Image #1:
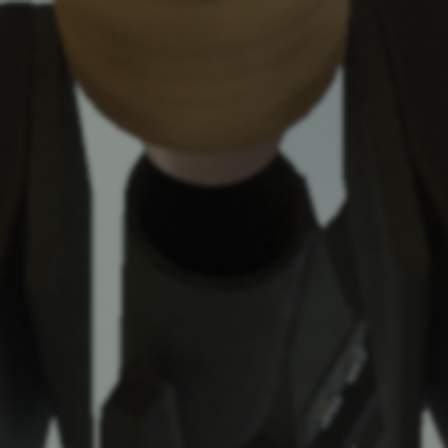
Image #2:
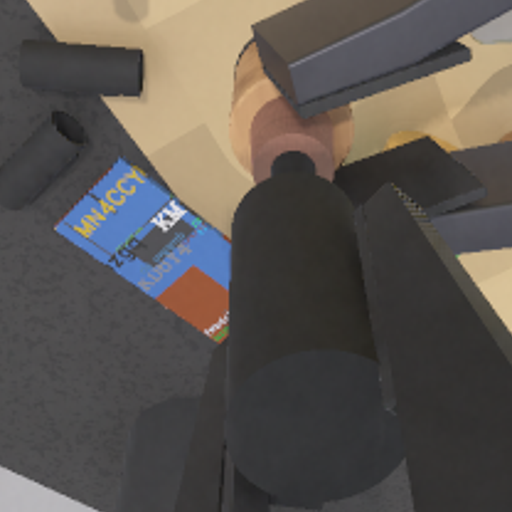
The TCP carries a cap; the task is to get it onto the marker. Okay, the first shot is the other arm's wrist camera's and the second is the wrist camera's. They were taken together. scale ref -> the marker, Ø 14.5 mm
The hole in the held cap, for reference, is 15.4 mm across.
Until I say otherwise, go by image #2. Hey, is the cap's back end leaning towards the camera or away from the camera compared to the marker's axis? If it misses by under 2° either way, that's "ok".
Towards

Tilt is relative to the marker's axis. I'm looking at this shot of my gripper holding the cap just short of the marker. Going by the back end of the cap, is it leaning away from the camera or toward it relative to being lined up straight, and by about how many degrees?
Toward the camera, 6°

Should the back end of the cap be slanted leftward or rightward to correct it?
It should be slanted leftward.

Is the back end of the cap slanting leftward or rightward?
It slants rightward.

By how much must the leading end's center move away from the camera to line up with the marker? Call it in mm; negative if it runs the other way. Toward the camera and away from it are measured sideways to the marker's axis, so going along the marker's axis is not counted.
0.1
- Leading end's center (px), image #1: (216, 202)
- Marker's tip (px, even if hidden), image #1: (214, 161)
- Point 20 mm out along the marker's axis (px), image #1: (222, 249)
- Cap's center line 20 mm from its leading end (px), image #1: (205, 294)
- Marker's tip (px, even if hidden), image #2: (294, 199)
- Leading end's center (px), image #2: (294, 230)
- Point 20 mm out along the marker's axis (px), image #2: (297, 275)
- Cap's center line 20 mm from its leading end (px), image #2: (303, 302)
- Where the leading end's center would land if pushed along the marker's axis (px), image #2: (293, 199)
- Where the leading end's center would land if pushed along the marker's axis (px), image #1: (212, 160)

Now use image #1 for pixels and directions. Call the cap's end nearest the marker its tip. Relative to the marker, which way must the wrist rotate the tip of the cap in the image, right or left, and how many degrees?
Left, 6 degrees

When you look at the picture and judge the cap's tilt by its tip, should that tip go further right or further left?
The tip should go further left.
